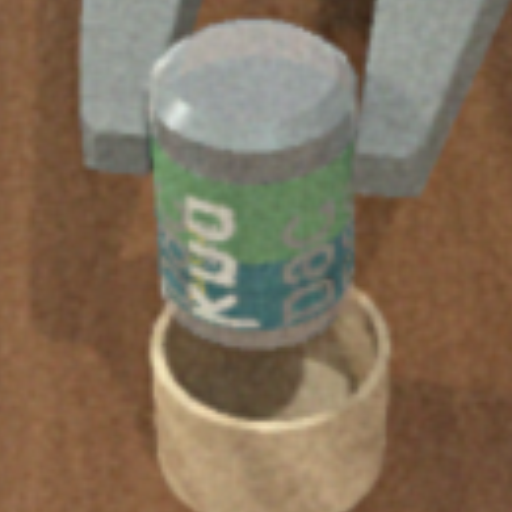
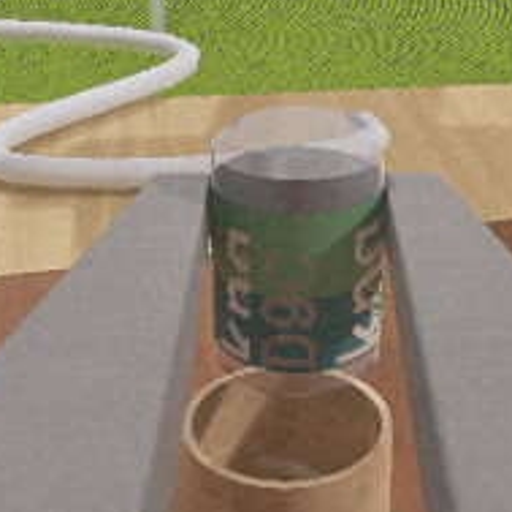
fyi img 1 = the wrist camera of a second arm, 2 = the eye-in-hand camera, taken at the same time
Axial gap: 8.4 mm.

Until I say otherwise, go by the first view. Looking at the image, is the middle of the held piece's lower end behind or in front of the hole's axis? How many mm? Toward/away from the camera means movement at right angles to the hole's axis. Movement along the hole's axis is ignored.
In front, 1 mm

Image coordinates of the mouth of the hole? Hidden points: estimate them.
(270, 343)

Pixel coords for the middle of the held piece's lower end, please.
(257, 294)

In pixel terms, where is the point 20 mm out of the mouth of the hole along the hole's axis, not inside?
(269, 211)

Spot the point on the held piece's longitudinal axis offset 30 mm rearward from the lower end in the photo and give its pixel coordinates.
(252, 79)

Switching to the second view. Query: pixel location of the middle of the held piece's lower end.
(296, 359)

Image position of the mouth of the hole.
(286, 420)

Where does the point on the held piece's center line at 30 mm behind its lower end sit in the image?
(297, 139)

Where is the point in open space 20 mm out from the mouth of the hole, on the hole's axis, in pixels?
(286, 280)

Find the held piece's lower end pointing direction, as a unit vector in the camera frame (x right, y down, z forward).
[0.00, 0.96, 0.28]

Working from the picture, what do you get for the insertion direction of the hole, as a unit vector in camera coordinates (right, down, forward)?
[0.00, 0.96, 0.28]

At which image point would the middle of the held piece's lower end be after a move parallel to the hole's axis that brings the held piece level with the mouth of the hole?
(296, 416)

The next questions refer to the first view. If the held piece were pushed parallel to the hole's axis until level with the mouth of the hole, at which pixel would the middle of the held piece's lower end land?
(258, 347)
